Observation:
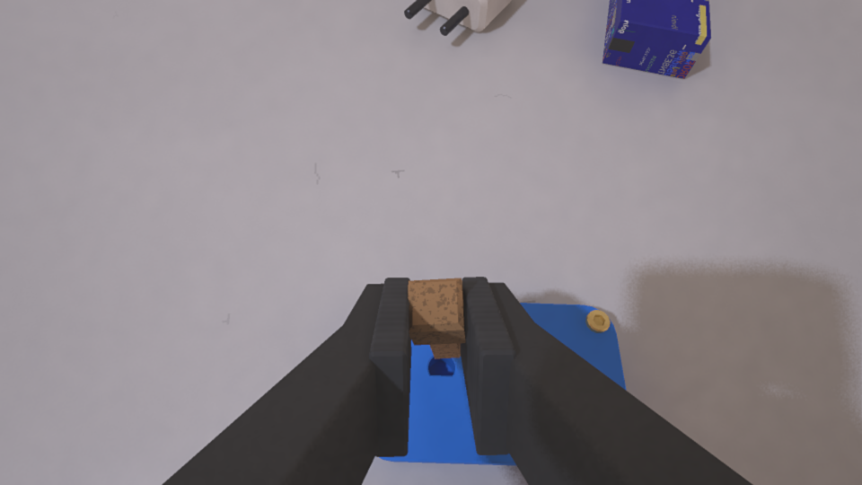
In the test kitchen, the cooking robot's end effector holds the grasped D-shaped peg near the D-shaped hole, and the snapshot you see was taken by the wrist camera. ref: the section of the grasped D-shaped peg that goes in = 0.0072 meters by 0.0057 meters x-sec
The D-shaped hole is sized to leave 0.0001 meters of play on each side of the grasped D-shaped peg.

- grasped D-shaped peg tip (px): [447, 349]
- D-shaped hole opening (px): [441, 367]
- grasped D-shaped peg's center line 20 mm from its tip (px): [440, 324]
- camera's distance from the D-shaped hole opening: 12.9 cm
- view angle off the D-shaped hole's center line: 12.8 deg
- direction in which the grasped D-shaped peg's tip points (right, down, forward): [0.10, 0.48, 0.87]
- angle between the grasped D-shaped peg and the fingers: 45.6 deg
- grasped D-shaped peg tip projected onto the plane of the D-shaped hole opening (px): [444, 365]
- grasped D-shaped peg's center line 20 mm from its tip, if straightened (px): [452, 324]

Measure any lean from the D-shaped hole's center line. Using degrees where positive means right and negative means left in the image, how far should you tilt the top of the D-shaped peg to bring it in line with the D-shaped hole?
7.0°

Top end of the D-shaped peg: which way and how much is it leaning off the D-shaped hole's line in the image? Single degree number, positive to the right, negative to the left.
-7.0°

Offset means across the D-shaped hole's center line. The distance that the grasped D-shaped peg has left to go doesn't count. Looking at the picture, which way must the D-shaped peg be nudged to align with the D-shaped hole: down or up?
Down

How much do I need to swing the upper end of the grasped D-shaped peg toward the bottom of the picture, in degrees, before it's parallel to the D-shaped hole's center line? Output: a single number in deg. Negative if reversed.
0.3

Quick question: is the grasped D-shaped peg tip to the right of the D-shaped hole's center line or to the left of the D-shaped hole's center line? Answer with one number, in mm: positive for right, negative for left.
1

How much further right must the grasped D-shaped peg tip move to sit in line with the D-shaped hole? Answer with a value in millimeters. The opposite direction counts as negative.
-1
